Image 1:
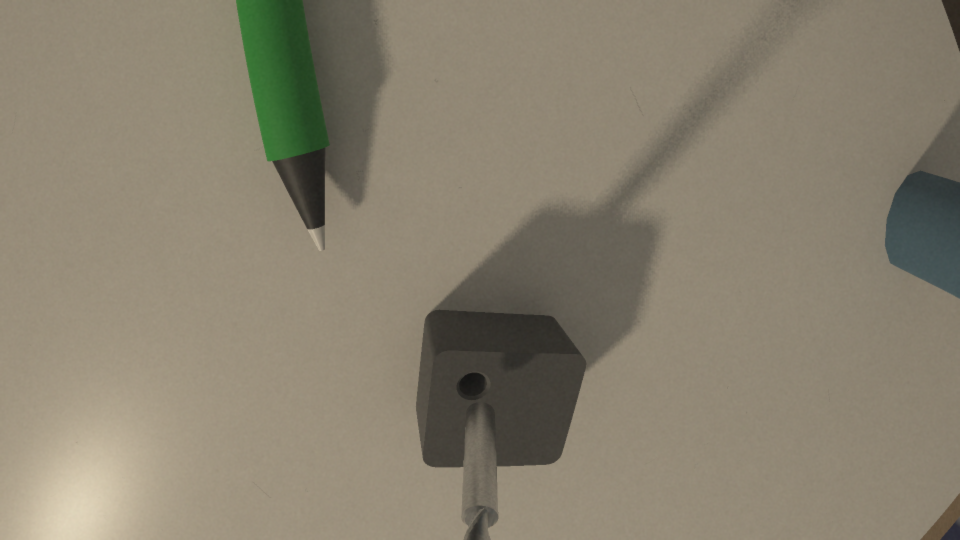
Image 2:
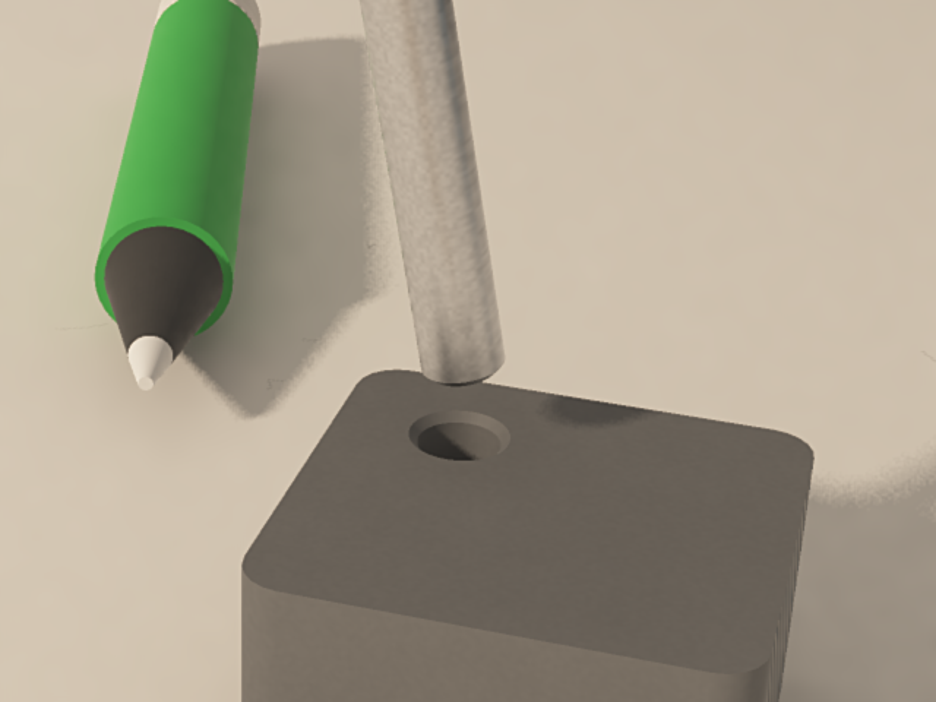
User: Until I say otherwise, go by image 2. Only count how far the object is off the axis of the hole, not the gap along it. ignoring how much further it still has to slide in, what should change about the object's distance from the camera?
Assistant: make it farther
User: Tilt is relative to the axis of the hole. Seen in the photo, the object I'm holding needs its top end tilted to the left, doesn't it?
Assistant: No
